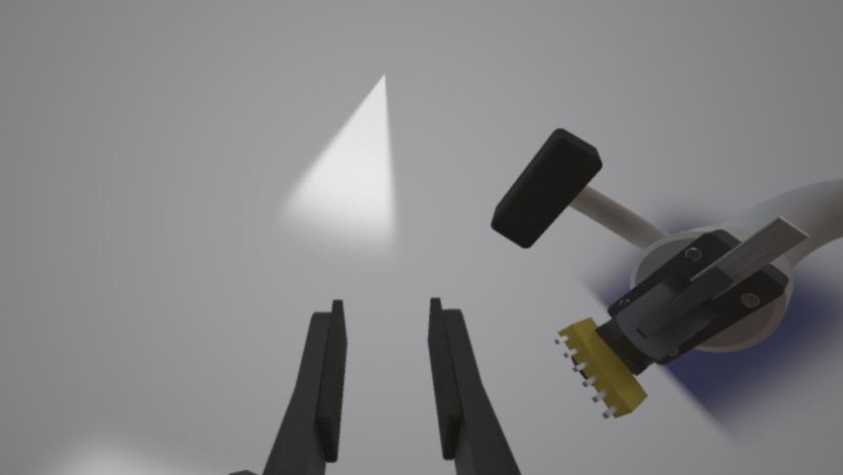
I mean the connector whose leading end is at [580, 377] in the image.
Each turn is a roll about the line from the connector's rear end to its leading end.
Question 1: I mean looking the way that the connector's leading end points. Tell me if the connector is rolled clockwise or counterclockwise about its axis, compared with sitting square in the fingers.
counterclockwise
